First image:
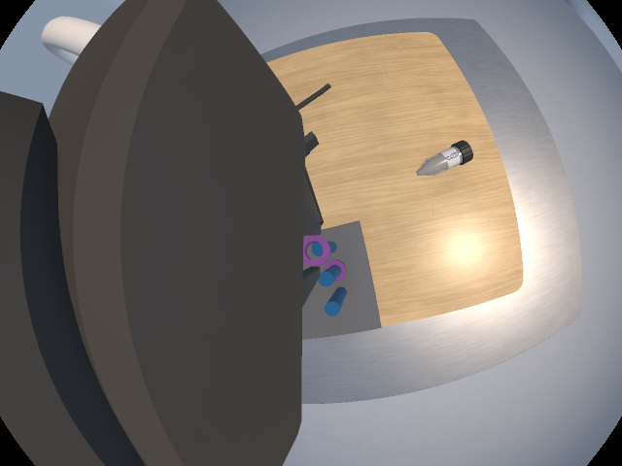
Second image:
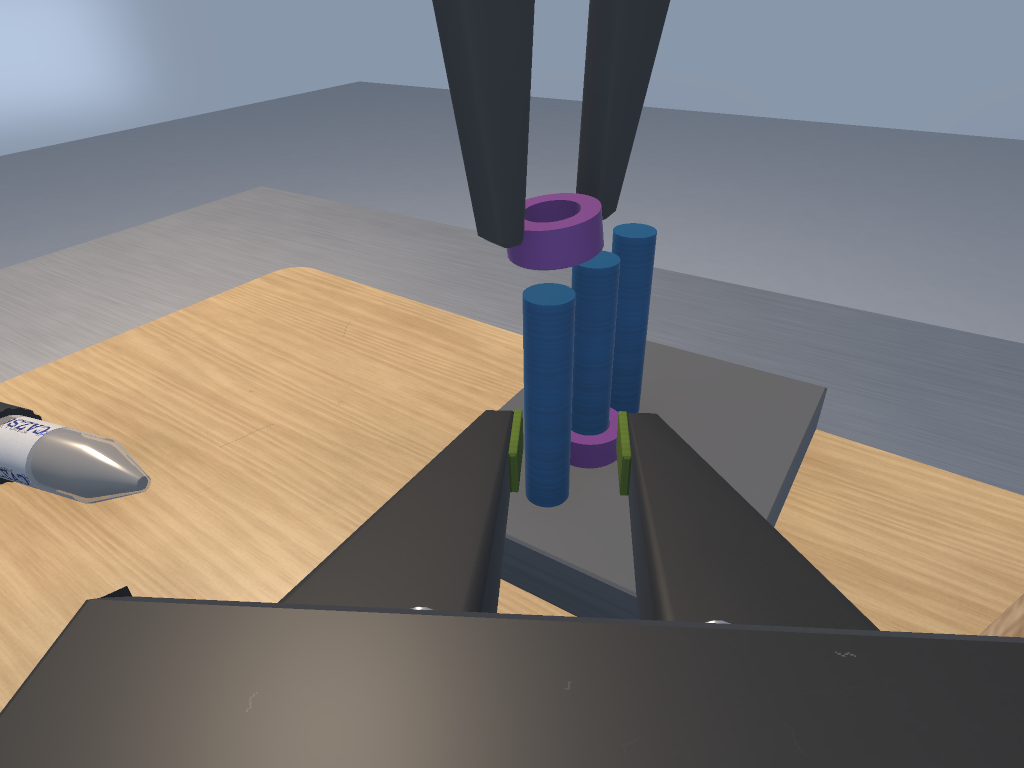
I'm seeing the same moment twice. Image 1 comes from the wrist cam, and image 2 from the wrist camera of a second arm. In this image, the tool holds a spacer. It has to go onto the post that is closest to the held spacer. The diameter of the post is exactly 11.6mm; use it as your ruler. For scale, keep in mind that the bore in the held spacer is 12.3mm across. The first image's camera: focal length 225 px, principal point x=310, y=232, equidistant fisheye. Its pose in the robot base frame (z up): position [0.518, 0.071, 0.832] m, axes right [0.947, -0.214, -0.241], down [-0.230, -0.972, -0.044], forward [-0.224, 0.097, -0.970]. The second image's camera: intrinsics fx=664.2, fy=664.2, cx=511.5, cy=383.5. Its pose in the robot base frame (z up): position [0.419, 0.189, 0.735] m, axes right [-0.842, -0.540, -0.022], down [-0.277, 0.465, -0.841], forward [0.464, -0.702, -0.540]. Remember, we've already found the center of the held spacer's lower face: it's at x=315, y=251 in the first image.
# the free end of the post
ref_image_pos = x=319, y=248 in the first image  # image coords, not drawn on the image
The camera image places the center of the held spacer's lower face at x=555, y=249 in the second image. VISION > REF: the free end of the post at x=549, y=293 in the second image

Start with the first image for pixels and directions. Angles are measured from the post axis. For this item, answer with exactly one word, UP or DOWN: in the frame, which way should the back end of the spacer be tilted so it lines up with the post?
DOWN
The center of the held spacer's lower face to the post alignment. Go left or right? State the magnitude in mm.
0 mm
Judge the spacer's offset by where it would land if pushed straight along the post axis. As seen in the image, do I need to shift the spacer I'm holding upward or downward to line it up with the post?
upward
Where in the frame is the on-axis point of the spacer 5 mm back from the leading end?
x=314, y=250
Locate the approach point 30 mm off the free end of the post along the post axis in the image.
x=308, y=249
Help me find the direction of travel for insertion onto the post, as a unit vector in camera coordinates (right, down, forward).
[0.24, 0.04, 0.97]
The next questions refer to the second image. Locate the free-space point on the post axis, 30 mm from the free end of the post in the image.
x=550, y=152
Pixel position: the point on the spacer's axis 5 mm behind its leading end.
x=552, y=227
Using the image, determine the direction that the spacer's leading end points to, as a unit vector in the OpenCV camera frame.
[0.14, 0.82, 0.56]
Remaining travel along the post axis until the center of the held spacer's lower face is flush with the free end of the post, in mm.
10 mm
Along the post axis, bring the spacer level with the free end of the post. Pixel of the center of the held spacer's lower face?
x=554, y=291
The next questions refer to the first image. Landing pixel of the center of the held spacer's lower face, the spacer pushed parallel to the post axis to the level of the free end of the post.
x=318, y=250
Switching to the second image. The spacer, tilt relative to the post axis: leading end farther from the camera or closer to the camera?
Farther
